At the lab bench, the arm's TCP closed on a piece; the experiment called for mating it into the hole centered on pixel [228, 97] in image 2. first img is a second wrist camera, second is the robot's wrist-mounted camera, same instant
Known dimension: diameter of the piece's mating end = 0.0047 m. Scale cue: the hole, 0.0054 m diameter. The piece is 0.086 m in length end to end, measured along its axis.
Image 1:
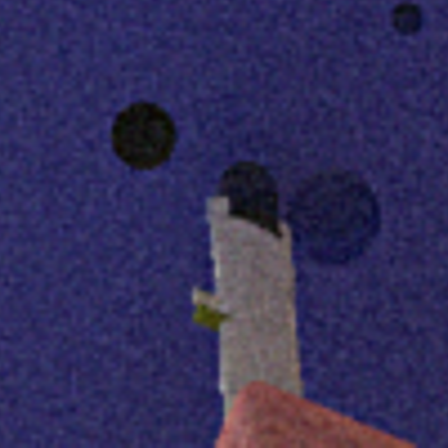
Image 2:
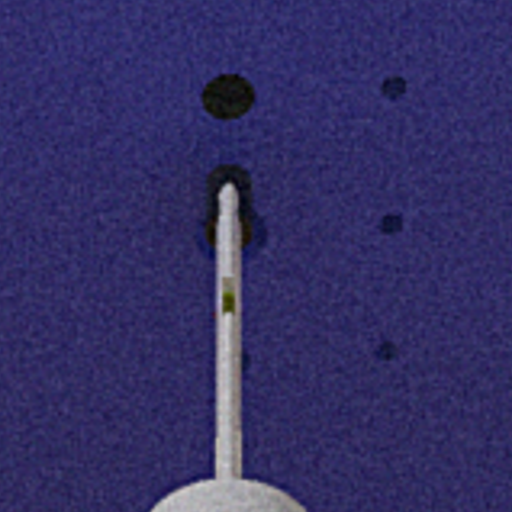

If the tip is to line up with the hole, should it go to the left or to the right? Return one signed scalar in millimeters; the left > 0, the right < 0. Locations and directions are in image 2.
-1
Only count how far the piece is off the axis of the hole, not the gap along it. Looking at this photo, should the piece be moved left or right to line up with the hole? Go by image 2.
It should be moved right.
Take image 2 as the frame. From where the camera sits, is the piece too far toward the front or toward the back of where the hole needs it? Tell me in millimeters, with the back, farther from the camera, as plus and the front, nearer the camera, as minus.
+9 mm
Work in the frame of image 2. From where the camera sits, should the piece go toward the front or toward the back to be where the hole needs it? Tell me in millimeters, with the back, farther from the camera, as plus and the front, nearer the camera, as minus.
-9 mm
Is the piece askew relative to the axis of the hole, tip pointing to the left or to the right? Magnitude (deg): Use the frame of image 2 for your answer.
Right, 4.7 deg
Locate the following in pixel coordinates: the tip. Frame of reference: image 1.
(246, 189)
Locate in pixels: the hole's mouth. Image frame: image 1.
(143, 136)
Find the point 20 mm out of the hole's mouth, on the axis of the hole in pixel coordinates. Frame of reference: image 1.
(141, 233)
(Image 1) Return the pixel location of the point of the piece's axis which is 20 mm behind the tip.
(257, 319)
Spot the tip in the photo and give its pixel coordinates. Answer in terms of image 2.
(228, 181)
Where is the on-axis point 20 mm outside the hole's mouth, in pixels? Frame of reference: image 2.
(246, 216)
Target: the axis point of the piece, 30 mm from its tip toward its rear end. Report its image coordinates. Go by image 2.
(228, 397)
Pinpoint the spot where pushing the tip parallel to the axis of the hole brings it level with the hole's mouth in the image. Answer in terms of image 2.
(227, 173)
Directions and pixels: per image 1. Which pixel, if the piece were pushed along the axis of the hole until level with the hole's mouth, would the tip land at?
(245, 182)
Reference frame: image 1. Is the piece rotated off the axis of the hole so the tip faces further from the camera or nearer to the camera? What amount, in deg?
Nearer, 4.9 deg
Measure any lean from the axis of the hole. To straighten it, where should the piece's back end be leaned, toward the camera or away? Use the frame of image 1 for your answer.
It should be leaned toward the camera.
